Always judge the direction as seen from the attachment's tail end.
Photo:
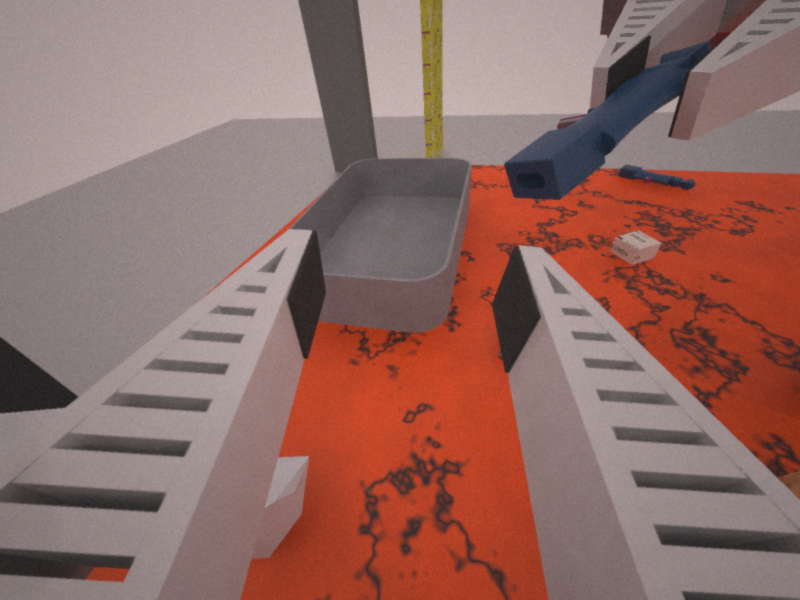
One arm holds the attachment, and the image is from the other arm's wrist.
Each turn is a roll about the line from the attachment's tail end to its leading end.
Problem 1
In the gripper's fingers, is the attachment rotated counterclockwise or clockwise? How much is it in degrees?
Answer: Clockwise, 17 deg
